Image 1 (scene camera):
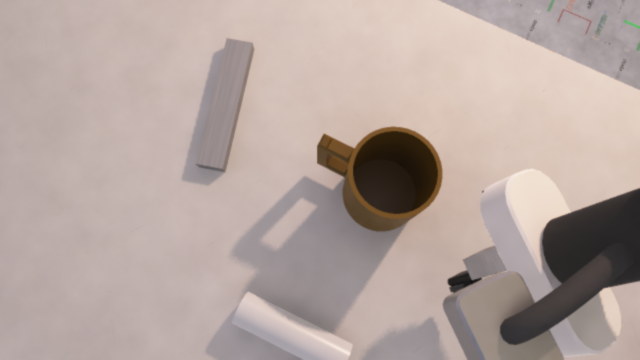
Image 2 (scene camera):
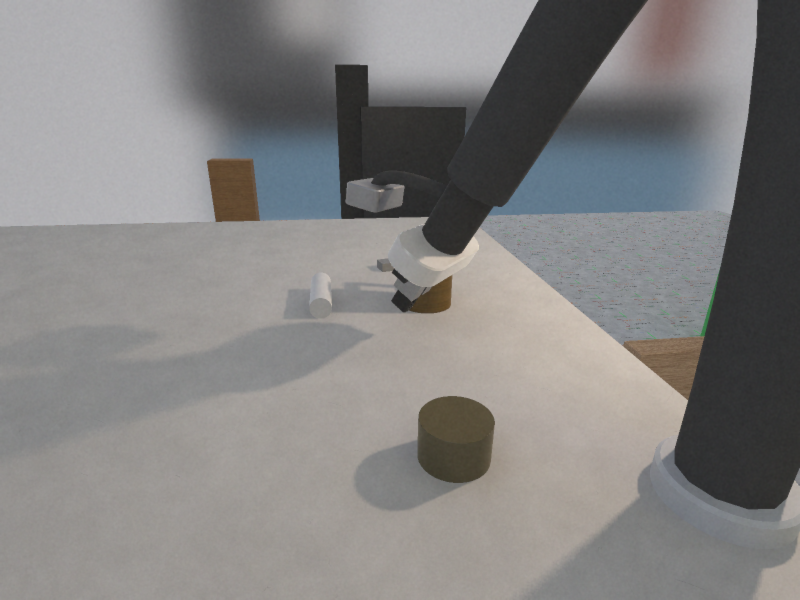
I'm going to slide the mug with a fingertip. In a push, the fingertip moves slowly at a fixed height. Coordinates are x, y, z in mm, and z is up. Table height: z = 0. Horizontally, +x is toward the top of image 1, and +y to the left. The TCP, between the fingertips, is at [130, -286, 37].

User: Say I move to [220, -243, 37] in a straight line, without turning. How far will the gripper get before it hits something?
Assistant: About 52 mm
